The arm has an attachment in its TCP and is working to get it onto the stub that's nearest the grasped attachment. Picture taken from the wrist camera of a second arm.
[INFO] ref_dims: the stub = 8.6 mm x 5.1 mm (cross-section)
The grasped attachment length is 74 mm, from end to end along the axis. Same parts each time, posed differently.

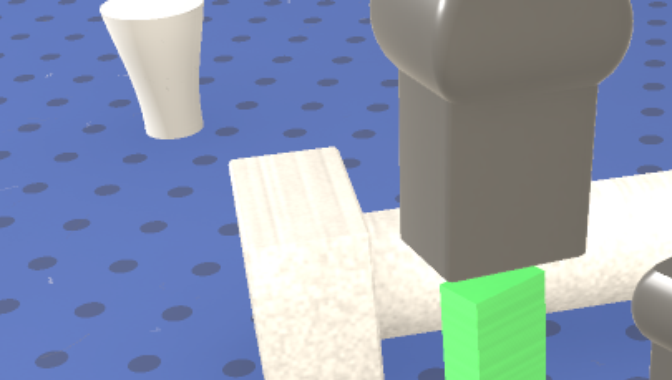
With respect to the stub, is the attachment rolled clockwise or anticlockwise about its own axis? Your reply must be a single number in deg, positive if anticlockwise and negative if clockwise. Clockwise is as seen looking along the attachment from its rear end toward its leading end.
-15
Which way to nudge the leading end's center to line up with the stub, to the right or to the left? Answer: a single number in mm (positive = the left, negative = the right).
0.0
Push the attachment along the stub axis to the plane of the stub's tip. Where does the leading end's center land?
(493, 277)
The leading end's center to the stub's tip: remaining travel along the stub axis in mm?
3.1 mm

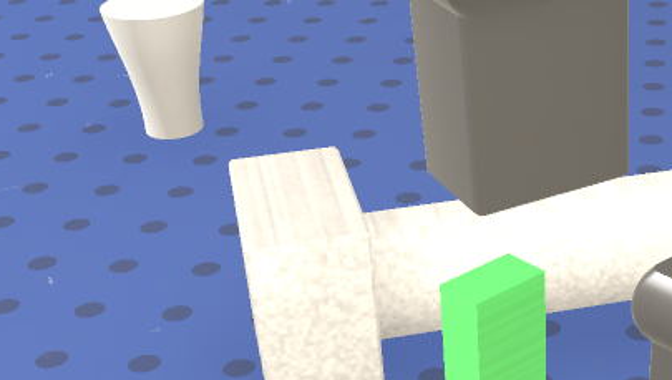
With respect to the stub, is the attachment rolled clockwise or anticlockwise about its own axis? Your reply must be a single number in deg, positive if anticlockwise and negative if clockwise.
-16
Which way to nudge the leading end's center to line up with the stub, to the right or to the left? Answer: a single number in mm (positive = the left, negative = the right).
3.2
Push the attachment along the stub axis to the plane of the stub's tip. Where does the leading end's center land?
(528, 301)
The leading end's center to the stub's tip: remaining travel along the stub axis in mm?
12.3 mm

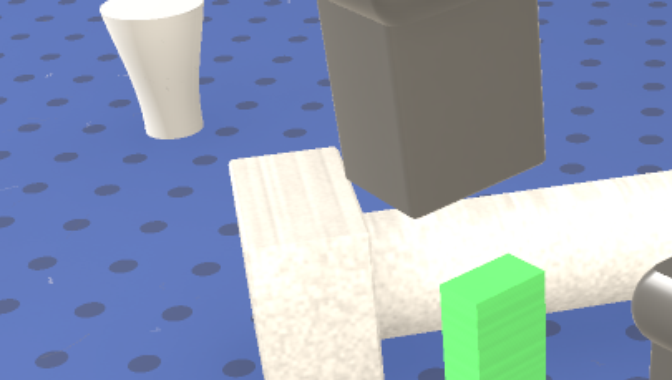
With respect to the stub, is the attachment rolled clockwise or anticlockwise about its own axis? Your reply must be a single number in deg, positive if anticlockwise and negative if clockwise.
-4
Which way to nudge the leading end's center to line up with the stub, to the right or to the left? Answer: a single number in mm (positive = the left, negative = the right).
-3.8
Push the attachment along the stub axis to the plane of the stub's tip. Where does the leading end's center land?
(452, 296)
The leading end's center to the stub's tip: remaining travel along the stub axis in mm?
12.3 mm

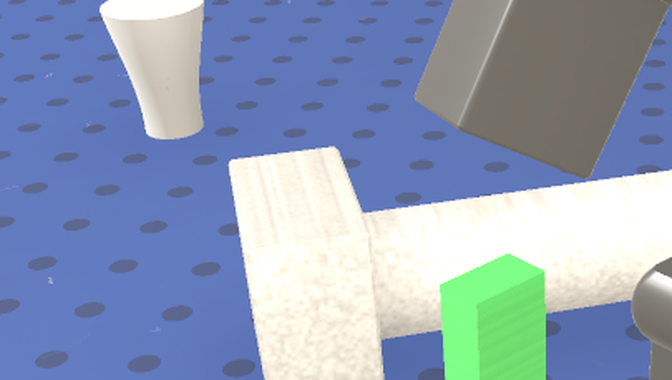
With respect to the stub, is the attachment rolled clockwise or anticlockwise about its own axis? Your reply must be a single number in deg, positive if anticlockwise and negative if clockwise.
-18
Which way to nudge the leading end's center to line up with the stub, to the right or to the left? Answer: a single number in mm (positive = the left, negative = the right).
1.1
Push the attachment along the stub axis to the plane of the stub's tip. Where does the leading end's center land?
(503, 268)
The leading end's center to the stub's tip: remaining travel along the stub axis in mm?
12.8 mm

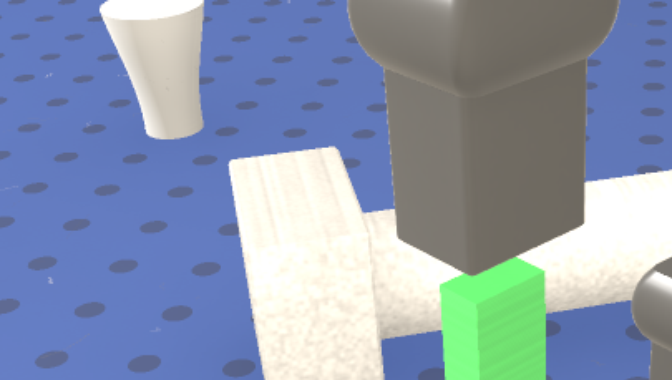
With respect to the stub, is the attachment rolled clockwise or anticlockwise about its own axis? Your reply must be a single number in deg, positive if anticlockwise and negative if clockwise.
0
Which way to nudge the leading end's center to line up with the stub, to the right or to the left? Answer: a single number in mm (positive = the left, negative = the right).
0.0
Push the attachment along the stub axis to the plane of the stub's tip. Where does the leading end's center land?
(492, 277)
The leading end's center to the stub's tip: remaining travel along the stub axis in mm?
4.7 mm

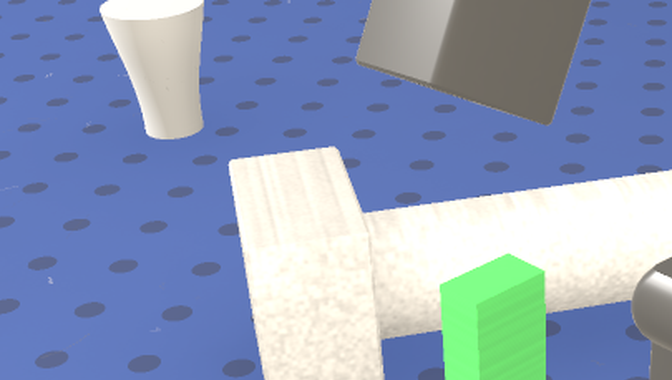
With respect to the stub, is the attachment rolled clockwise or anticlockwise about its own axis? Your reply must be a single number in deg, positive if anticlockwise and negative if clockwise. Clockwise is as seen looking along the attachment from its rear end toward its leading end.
-1
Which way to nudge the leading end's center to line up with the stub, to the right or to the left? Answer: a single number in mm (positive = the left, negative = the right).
-2.7
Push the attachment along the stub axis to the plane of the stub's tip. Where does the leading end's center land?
(463, 291)
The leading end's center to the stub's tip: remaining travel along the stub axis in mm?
18.5 mm

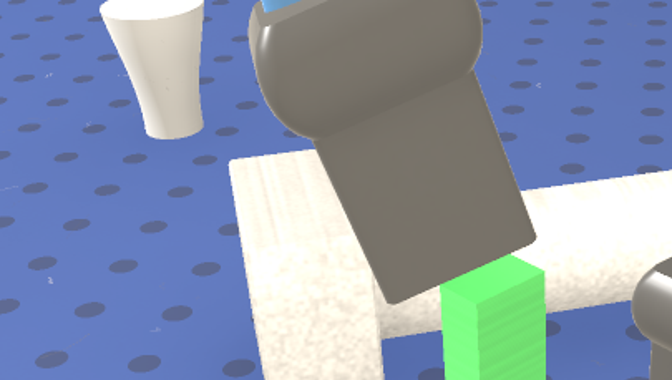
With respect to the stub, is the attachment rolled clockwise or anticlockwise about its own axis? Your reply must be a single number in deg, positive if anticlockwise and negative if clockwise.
-28
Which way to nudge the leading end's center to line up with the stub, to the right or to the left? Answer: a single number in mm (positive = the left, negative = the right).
-3.5
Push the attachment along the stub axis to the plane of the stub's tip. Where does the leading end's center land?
(454, 292)
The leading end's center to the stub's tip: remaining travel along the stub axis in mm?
3.9 mm

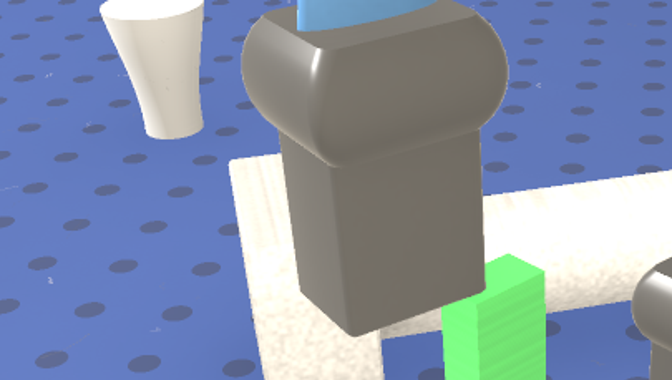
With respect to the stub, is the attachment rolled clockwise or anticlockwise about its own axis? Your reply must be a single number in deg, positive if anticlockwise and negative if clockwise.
-9
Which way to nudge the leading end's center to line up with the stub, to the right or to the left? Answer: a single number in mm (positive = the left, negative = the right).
-9.3
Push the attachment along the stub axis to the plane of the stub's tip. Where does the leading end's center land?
(392, 293)
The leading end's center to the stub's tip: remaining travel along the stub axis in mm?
0.1 mm
